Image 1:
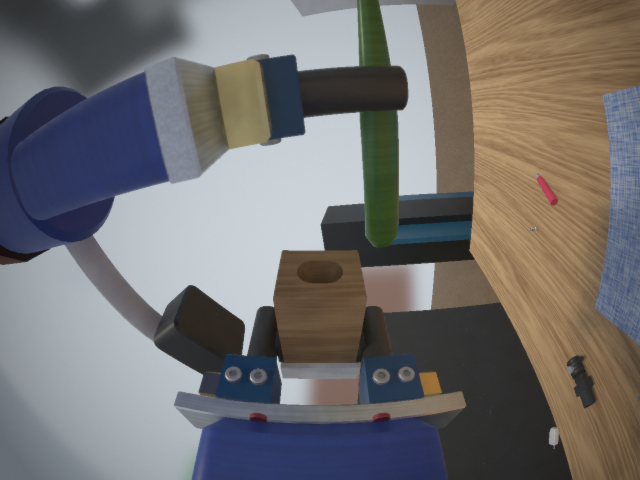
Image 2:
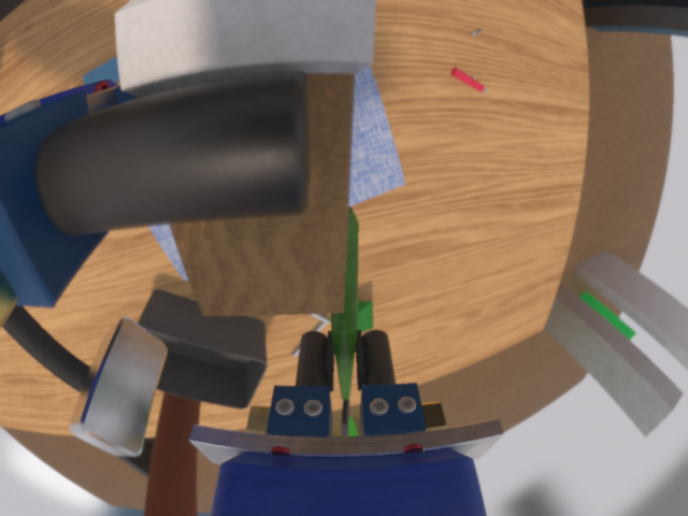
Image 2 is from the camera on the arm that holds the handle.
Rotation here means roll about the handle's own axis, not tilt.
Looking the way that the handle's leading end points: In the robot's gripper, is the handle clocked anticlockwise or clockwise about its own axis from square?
anticlockwise
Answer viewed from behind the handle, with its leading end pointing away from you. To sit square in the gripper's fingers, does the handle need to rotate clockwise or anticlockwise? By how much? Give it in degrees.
clockwise, 3.7°
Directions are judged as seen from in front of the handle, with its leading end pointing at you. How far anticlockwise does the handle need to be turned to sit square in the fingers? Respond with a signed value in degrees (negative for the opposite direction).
3.7
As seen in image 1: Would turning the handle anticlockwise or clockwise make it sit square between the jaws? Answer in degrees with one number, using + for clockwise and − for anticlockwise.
3.7
